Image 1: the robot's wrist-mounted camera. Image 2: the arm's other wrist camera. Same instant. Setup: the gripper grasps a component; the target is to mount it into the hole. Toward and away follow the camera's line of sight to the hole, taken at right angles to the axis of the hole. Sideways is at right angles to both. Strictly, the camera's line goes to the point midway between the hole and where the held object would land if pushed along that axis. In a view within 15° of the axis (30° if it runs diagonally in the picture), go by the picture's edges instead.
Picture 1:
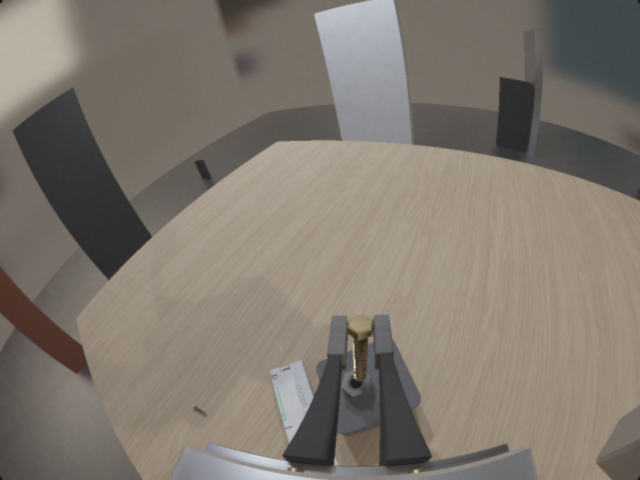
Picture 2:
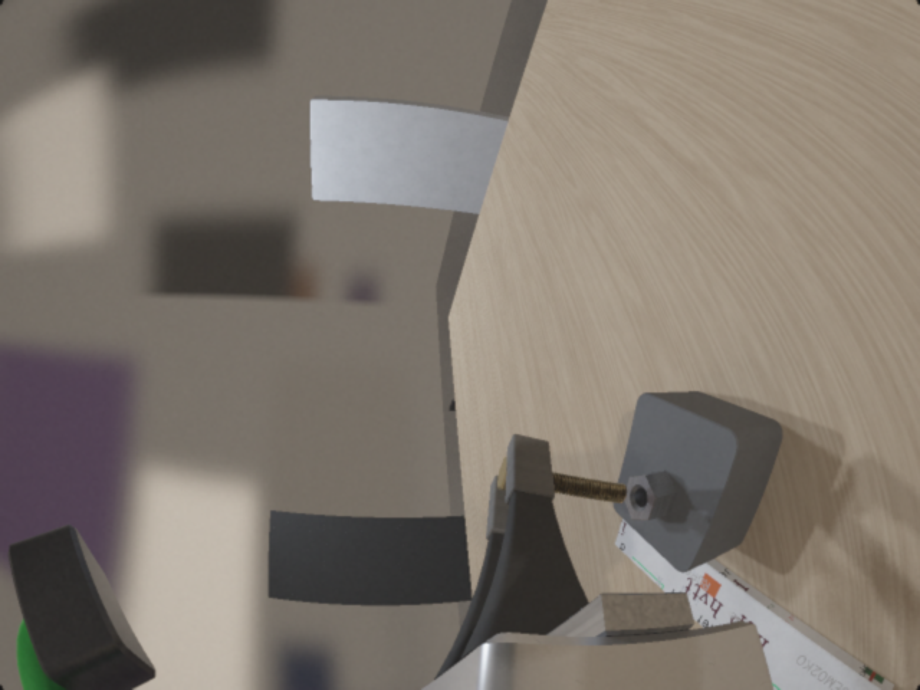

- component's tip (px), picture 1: [360, 376]
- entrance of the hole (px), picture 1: [356, 382]
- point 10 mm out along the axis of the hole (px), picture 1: [354, 378]
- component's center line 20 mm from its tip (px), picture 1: [360, 357]
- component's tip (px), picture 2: [622, 493]
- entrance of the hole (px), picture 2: [638, 498]
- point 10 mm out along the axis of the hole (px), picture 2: [619, 502]
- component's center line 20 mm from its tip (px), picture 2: [577, 486]
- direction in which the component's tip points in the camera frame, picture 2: [0.97, 0.26, -0.01]
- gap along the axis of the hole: 10 mm
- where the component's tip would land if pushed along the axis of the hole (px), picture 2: [640, 490]
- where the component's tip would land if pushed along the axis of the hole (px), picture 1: [361, 380]

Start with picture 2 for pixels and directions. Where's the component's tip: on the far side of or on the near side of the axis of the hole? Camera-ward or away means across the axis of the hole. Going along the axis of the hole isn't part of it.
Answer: near side

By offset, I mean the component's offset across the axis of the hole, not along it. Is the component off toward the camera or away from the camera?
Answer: toward the camera

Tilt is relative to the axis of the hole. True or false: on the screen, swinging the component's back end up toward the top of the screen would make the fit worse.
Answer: True

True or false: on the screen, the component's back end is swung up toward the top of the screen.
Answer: True

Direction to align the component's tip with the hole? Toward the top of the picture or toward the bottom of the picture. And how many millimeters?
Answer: 3 mm down

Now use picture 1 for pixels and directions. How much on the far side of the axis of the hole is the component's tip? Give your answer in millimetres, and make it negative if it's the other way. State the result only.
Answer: 0

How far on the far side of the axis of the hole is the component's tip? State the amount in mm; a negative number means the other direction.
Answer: 0

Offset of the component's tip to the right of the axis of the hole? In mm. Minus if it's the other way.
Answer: 4

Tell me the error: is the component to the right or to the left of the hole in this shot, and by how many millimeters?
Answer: To the right, 4 millimeters
